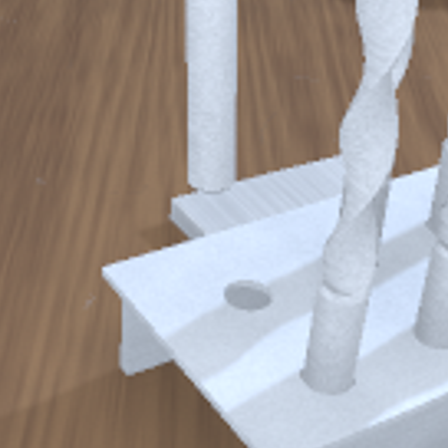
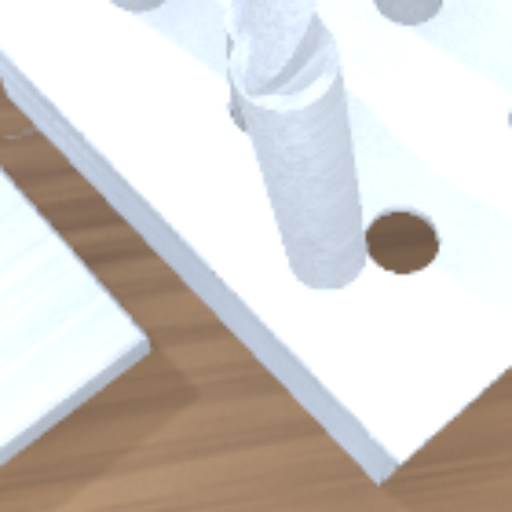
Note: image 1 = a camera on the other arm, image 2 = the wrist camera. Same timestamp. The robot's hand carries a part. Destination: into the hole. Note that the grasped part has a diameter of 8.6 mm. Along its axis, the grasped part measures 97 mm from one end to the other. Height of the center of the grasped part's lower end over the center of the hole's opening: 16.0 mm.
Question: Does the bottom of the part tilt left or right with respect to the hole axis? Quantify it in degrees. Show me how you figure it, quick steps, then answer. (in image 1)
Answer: Bottom at (211, 184)
30 mm back along its center line: (211, 25)
If it were straight, that would be at (221, 33)
The difference has a component of 10.4 px left
At about 5.93 px/mm, that's 10.4 / 5.93 = 1.8 mm
Its upper end leans asin(1.8 / 30) = 3° that way, so its bottom points right
So: 3° right

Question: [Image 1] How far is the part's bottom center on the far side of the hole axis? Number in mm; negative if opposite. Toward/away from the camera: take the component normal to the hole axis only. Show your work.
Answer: Image 1: bottom at (211, 184), hole at (248, 295)
Image 2: bottom at (327, 256), hole at (402, 239)
Let g be the gap along the axis, d the offset away from image 1's camera, and s the offset to the right in image 1
s ≈ -8.5 mm
In image 1 it looks 19.0 mm out along the axis: 0.79 g + 0.61 d + 0.02 s = 19.0
In image 2 it looks -7.5 mm across the axis (right is positive): -0.95 d - 0.3 s = -7.5
Solving: g = 16.1 mm, d = 10.6 mm
So: 10.6

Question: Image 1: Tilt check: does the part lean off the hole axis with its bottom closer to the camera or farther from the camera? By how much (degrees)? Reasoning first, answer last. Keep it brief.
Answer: If it were straight, the part would be seen about 58° from end-on
It's seen about 65° from end-on
Its upper end leans 65 - 58 = 7° farther from the camera, so its bottom points closer to the camera
So: 7° closer
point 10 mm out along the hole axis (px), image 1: (253, 249)
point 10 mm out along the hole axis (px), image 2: (409, 201)
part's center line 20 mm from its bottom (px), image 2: (311, 180)
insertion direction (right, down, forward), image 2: [-0.01, 0.37, 0.93]
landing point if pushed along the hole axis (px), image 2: (324, 313)
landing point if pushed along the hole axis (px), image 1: (205, 256)
